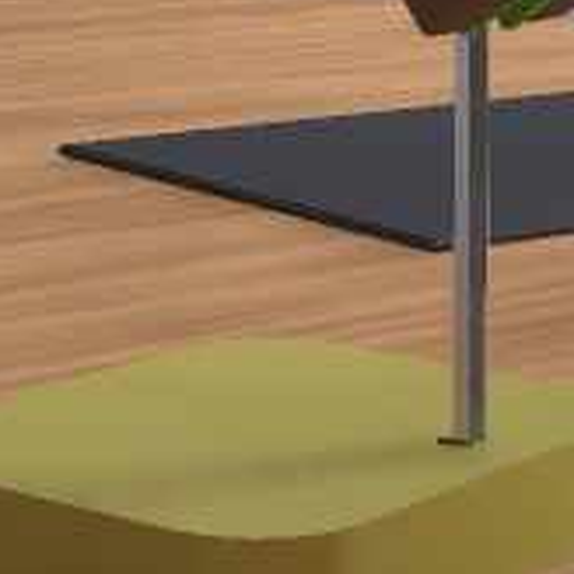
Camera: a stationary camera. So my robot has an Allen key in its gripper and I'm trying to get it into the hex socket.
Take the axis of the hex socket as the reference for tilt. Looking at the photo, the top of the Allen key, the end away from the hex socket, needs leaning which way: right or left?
right
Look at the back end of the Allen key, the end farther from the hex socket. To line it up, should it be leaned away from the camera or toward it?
Toward it
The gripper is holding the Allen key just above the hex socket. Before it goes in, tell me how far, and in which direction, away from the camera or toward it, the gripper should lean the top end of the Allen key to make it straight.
10 degrees, toward the camera
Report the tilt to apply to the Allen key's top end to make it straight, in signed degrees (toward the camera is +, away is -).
+10°
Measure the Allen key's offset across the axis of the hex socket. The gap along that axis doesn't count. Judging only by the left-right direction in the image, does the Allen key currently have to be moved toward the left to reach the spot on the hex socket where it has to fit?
Yes
